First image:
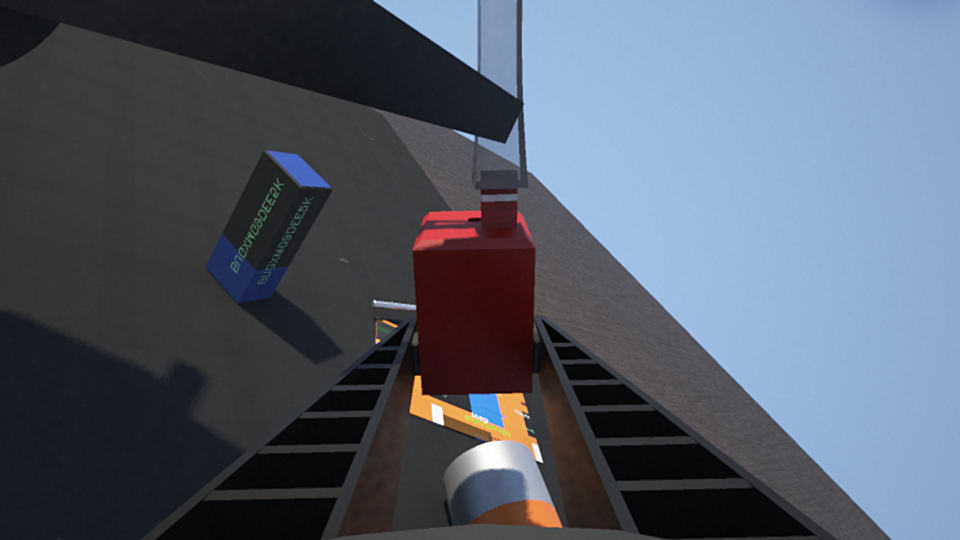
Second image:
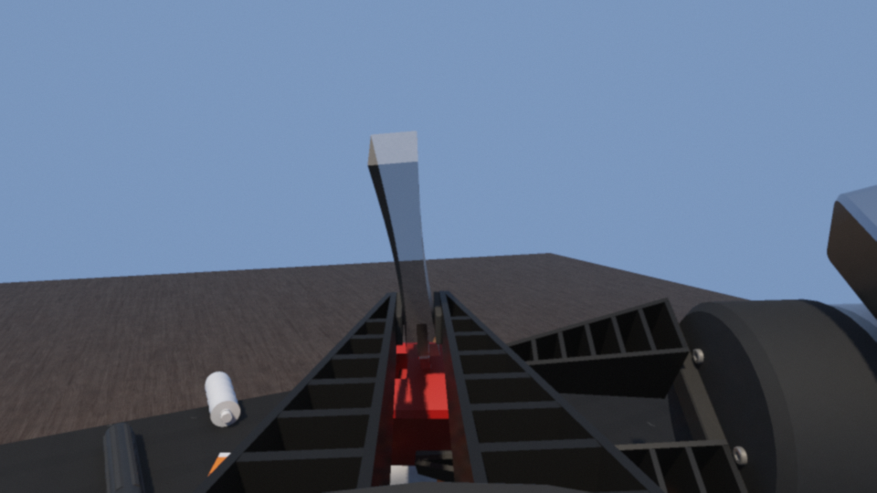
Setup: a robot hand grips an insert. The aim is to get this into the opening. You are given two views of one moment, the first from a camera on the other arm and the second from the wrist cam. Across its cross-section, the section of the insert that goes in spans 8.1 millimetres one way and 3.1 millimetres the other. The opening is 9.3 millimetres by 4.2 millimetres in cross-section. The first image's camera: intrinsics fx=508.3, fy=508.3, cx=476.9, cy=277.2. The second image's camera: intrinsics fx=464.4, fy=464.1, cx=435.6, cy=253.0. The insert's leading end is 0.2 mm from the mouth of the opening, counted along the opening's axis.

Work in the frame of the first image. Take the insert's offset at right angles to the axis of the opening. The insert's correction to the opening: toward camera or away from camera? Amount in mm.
Away from camera, 7.6 mm.

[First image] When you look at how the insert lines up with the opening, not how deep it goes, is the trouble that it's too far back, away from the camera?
No

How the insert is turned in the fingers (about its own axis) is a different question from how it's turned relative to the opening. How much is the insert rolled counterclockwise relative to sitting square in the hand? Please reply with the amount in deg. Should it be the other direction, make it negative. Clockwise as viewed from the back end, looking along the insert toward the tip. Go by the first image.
0

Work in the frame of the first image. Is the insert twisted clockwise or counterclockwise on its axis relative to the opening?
counterclockwise
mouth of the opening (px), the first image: [486, 219]
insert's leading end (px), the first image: [498, 226]
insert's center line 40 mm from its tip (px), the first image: [499, 36]
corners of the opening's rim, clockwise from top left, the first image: [468, 217], [505, 217], [506, 221], [468, 221]
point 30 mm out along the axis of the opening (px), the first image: [485, 89]
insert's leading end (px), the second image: [425, 358]
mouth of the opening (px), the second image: [400, 365]
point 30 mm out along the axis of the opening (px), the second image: [387, 306]
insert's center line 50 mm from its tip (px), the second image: [408, 244]
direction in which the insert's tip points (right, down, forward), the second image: [0.07, 0.71, 0.70]
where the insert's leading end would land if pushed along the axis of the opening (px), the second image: [425, 358]
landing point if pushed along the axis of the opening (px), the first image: [498, 227]
